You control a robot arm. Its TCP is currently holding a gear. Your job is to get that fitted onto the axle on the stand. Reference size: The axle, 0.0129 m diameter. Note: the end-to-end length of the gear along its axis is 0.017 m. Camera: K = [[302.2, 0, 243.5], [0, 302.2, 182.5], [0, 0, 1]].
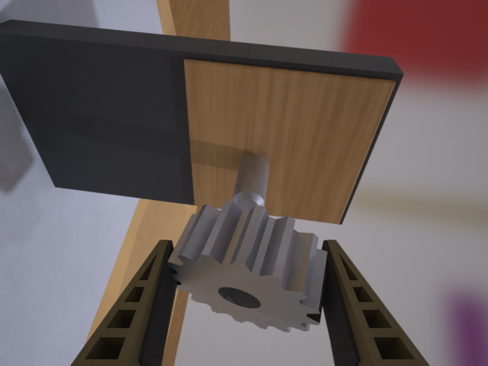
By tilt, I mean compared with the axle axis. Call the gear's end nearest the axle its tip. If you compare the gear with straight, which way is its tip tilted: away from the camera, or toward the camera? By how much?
Toward the camera, 9 degrees
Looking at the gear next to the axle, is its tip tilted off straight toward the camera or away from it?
Its tip is tilted off toward the camera.
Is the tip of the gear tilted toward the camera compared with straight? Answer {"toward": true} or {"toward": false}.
{"toward": true}
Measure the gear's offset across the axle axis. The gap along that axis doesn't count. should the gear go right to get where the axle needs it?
no
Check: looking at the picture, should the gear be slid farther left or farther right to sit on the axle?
Farther left
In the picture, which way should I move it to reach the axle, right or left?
left
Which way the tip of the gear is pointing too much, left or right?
It points too much to the right.
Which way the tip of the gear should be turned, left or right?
It should be turned to the left.
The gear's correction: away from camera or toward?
Away from the camera.
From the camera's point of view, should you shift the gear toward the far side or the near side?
The far side
